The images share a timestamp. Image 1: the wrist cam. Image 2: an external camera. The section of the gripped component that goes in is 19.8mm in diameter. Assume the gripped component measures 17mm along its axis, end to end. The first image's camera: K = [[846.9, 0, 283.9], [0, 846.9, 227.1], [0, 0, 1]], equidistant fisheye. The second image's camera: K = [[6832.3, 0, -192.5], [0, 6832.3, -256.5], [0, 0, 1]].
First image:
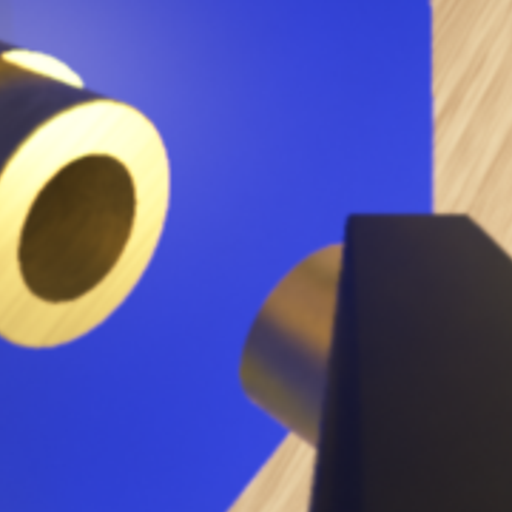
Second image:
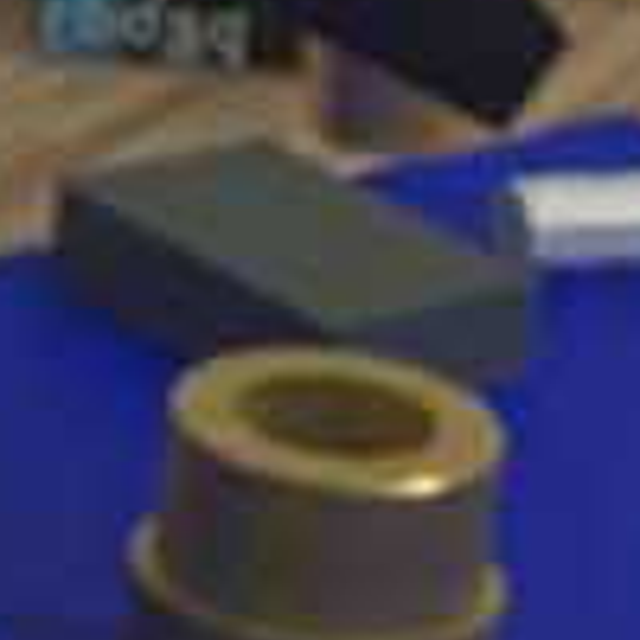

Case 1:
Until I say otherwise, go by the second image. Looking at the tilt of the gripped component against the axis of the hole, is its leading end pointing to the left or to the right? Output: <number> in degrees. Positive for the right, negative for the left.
7
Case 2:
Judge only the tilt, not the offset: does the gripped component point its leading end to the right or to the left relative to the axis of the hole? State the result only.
right
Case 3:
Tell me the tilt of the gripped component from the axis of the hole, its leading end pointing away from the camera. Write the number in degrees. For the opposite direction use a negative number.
5
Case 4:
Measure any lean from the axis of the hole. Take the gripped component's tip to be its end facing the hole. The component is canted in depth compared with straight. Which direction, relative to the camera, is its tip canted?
Away from the camera
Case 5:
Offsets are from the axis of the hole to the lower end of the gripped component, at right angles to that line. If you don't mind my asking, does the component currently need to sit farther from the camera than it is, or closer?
closer
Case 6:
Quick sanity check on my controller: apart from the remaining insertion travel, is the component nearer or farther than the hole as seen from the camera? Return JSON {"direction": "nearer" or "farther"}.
{"direction": "farther"}
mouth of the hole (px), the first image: (80, 229)
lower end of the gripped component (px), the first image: (307, 327)
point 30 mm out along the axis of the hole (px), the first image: (275, 332)
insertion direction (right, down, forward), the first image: [-0.81, -0.36, 0.47]
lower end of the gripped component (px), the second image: (407, 113)
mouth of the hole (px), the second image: (336, 416)
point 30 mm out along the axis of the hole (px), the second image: (372, 130)
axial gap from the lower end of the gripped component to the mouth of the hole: 31.7 mm
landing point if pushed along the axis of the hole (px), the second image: (369, 416)
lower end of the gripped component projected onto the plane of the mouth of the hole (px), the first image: (100, 221)
